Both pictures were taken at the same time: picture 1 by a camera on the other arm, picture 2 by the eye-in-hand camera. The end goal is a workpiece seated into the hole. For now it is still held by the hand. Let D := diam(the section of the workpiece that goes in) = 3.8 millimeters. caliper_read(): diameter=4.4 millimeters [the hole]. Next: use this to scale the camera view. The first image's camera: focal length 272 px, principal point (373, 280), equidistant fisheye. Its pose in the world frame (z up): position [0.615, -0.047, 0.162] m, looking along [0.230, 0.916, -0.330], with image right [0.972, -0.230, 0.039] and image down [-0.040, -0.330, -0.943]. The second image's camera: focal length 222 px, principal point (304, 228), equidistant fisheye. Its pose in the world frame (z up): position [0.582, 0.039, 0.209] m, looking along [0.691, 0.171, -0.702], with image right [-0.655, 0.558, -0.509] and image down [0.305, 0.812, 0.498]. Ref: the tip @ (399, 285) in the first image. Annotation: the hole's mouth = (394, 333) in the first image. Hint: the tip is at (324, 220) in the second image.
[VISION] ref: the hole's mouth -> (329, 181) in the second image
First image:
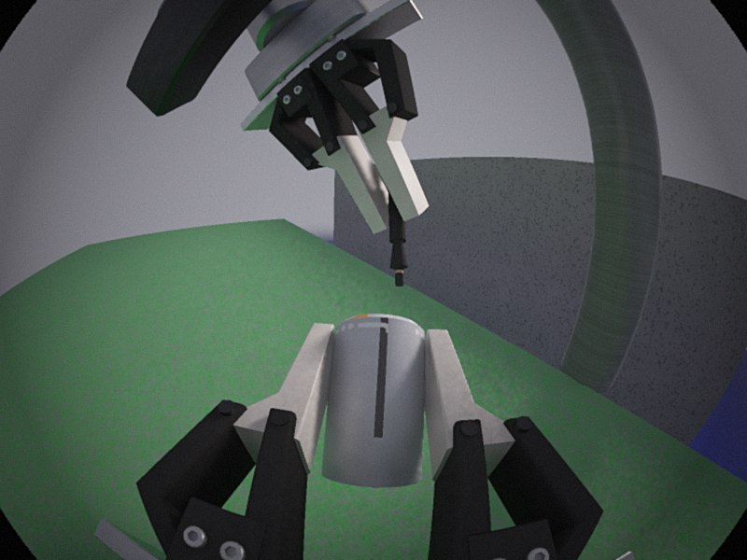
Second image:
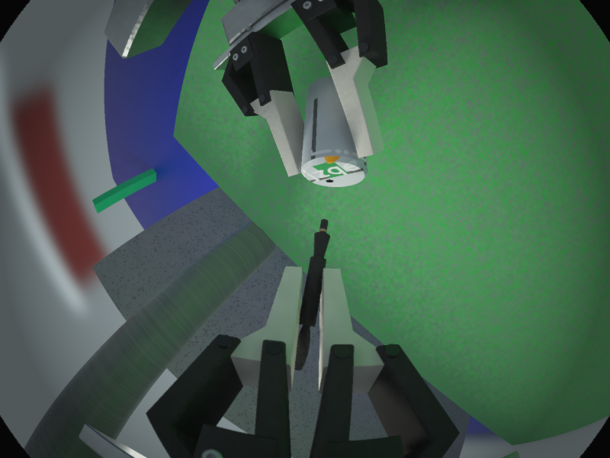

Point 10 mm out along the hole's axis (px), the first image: (394, 312)
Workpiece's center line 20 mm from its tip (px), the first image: (398, 244)
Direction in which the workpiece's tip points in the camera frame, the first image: [0.01, 0.97, -0.24]
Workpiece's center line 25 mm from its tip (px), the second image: (317, 266)
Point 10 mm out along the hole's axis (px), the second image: (329, 198)
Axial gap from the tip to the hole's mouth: 23 mm
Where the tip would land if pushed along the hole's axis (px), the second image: (325, 180)
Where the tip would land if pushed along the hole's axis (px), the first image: (398, 333)
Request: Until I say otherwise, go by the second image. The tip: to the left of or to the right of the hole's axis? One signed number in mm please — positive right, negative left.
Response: -2
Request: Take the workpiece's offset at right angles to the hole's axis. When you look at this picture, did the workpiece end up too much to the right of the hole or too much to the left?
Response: left
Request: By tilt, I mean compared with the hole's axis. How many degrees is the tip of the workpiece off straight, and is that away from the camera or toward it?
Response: 16°, away from the camera
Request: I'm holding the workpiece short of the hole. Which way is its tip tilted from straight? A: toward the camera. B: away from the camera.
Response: B
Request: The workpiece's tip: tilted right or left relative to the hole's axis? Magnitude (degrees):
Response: 6 deg right
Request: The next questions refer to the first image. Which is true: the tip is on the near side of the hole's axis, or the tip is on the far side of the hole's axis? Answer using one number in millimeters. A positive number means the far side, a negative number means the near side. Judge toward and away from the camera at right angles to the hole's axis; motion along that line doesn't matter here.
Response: -1
